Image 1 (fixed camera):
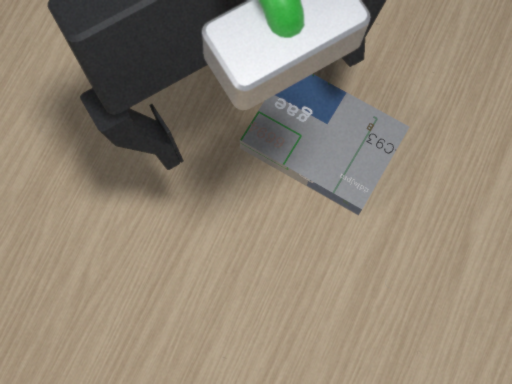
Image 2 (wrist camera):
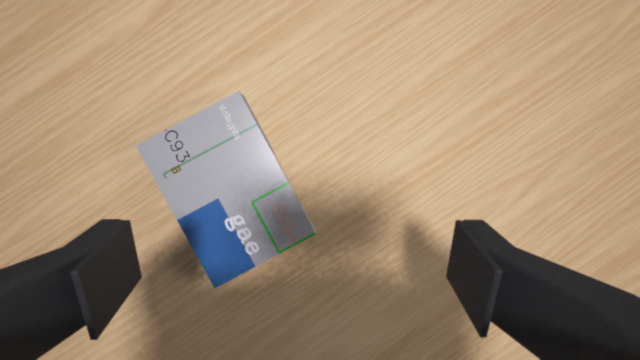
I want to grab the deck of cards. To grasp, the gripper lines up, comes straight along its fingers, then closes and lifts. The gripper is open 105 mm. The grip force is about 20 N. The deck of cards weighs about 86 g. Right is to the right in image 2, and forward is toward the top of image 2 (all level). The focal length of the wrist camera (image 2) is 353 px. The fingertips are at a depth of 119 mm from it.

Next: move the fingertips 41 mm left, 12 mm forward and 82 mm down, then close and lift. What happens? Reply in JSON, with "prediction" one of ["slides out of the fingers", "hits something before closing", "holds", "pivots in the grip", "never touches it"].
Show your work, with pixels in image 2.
Open fingertips: (134, 195) and (321, 195)
Their height above the table: 17 mm
Way in: clear.
The fingers overlap it by 5 mm from their tips.
They meet a corner or a slope.
That's too steep for friction to hold.
Answer: {"prediction": "slides out of the fingers"}

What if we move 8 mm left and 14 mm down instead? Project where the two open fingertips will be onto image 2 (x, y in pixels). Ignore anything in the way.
(133, 240) and (413, 240)

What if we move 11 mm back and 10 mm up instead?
(121, 290) and (461, 289)

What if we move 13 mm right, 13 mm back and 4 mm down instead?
(180, 284) and (480, 283)

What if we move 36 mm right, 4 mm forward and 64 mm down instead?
(268, 212) and (469, 212)
